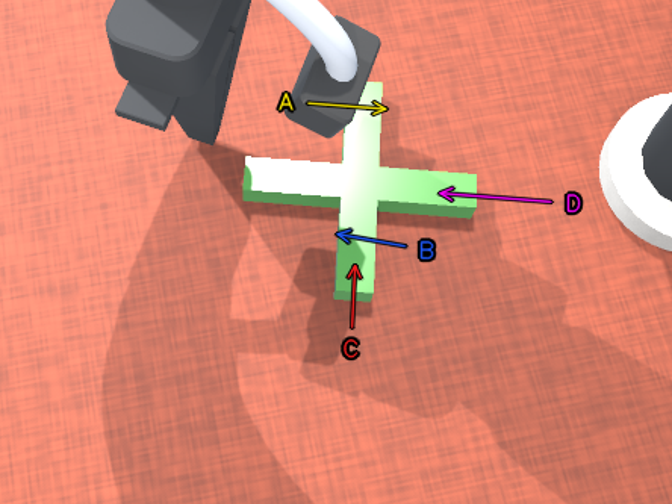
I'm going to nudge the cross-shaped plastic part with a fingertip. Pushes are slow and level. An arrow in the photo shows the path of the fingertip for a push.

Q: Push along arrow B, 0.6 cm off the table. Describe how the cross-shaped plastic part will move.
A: It slides, and turns clockwise by about 25° (seen from above).

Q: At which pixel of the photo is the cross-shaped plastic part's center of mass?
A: [358, 187]
